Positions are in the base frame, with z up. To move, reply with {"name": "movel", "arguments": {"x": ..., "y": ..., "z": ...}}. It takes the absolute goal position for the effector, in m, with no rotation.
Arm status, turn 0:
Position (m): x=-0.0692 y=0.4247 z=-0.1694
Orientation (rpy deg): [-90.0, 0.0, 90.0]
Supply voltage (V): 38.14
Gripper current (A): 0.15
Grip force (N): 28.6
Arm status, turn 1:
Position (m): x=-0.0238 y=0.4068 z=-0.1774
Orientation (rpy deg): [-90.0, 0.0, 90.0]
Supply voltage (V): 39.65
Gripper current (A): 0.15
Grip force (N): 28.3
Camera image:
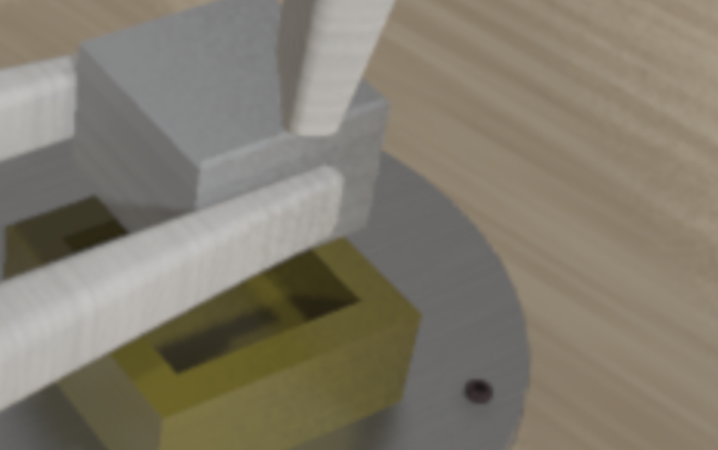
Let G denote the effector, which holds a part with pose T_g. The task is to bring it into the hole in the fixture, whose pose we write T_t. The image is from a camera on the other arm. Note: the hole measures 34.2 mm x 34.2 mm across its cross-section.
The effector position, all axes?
x=-0.0238 y=0.4068 z=-0.1774
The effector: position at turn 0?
x=-0.0692 y=0.4247 z=-0.1694
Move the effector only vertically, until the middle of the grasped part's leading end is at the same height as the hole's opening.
{"name": "movel", "arguments": {"x": -0.0238, "y": 0.4068, "z": -0.1919}}
